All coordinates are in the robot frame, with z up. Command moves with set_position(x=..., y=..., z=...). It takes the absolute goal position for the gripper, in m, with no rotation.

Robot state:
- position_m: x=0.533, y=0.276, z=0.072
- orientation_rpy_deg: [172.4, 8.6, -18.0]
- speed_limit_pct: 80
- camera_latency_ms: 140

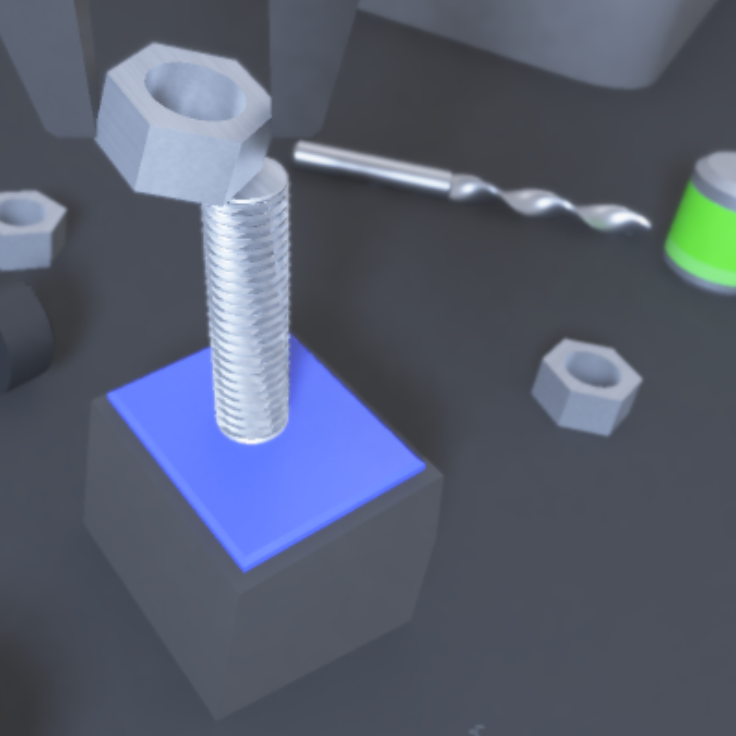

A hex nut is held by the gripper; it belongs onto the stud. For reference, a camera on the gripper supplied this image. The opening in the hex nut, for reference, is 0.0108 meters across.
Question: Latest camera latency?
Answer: 140 ms
